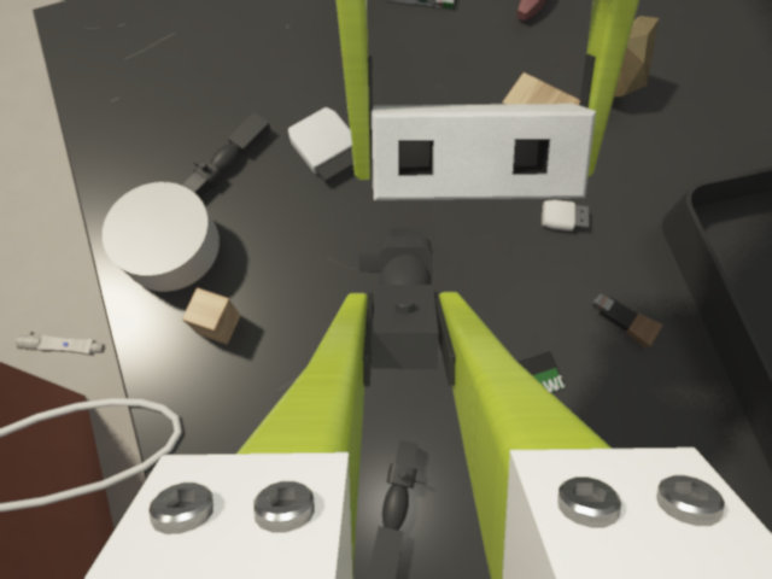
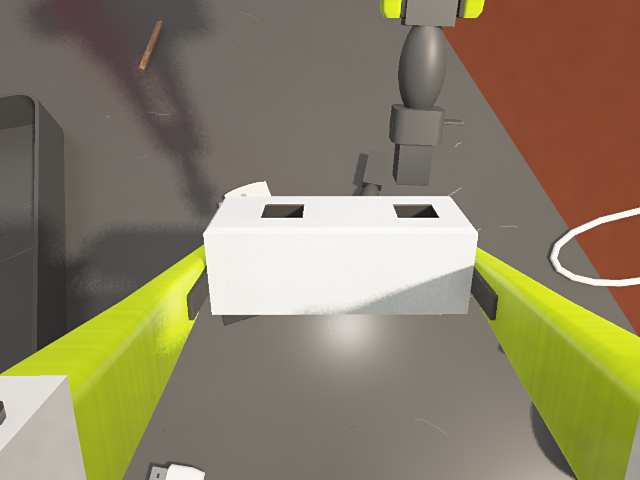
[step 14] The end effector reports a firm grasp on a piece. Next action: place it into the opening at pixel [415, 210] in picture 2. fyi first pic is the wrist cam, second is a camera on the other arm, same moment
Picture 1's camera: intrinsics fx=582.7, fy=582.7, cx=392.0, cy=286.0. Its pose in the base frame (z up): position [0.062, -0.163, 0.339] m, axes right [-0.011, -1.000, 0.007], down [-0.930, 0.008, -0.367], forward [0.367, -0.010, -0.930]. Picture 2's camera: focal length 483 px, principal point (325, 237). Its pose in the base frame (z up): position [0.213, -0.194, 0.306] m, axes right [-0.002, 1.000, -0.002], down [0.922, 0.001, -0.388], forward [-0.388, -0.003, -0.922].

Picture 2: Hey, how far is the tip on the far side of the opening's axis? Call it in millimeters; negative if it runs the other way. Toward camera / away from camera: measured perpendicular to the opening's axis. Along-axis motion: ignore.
25.6

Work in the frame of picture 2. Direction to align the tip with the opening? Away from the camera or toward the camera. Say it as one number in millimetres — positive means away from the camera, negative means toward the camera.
-25.6

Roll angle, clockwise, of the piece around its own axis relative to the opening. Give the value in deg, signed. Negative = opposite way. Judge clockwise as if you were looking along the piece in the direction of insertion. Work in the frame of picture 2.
0

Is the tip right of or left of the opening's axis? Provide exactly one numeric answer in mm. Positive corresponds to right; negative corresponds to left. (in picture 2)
-2.1

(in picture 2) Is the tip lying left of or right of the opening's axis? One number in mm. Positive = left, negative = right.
2.1

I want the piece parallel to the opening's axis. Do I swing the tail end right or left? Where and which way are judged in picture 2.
Left

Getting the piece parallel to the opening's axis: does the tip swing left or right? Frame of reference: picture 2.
Right
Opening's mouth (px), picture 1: (415, 158)
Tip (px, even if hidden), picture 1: (406, 242)
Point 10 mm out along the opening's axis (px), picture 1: (417, 164)
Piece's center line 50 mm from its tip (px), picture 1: (405, 312)
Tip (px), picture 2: (409, 181)
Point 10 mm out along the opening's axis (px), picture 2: (418, 172)
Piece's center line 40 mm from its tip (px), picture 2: (425, 38)
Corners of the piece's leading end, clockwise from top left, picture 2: (392, 176), (421, 177), (427, 186), (396, 184)
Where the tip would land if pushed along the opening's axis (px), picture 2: (409, 182)
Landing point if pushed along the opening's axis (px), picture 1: (406, 242)
